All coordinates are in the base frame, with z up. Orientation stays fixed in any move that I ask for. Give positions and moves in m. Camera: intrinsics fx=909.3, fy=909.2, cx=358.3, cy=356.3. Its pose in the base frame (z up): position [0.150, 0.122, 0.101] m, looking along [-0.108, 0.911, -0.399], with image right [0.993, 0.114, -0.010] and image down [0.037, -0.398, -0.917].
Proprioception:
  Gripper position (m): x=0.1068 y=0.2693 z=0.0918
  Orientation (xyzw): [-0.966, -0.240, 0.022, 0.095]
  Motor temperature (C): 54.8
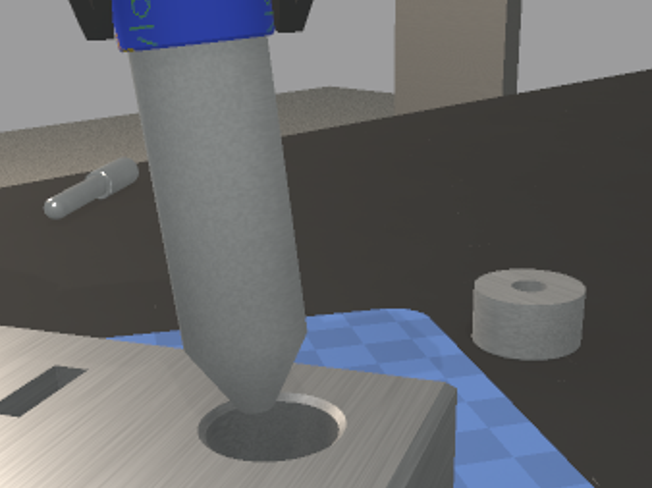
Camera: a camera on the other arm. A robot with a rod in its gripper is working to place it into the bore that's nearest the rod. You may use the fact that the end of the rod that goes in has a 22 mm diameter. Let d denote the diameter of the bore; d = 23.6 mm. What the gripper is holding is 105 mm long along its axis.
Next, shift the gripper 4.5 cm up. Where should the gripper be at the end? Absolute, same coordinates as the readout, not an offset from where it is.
x=0.1068 y=0.2693 z=0.1368

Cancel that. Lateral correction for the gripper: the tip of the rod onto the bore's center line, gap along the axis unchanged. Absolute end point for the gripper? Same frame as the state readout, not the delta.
x=0.1105 y=0.2648 z=0.0918
